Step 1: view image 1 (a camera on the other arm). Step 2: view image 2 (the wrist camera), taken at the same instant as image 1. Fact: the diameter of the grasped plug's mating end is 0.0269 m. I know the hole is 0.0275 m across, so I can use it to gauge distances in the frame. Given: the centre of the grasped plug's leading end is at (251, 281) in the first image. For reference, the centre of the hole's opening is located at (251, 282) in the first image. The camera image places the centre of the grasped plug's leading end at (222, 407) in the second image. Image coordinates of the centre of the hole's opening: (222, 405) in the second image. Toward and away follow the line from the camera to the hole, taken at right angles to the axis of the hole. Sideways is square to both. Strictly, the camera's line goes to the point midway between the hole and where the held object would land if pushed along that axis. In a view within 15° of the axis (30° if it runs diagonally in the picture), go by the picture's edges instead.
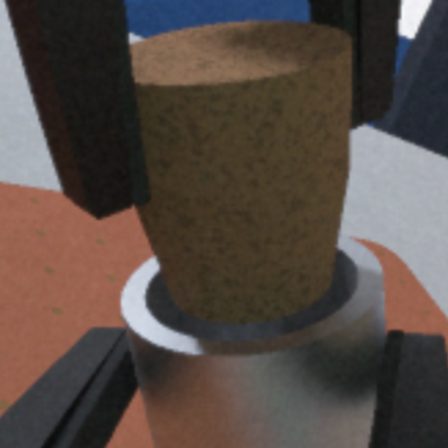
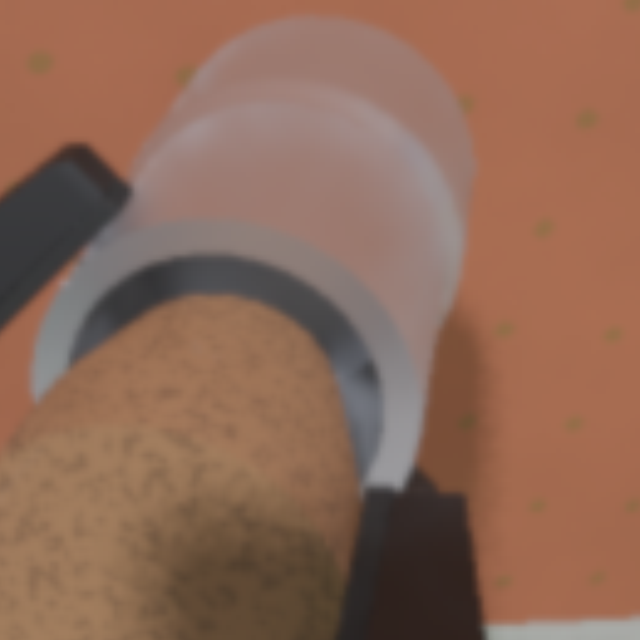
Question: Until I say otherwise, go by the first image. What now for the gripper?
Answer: It's lined up and straight, so slide it straight in.
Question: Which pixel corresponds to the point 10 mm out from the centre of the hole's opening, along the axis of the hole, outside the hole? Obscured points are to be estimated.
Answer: (242, 210)
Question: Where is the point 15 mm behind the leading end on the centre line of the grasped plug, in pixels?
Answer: (238, 170)
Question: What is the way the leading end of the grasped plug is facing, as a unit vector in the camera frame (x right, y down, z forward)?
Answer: [0.00, 0.89, 0.45]
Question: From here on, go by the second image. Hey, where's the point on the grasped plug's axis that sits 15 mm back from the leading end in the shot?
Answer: (186, 498)
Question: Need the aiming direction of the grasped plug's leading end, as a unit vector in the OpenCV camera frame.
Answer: [0.00, -0.41, 0.91]
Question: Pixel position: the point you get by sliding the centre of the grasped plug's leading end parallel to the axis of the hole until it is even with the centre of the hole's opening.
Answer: (222, 406)
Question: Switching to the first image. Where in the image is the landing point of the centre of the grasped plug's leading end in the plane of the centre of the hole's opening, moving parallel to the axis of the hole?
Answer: (251, 282)
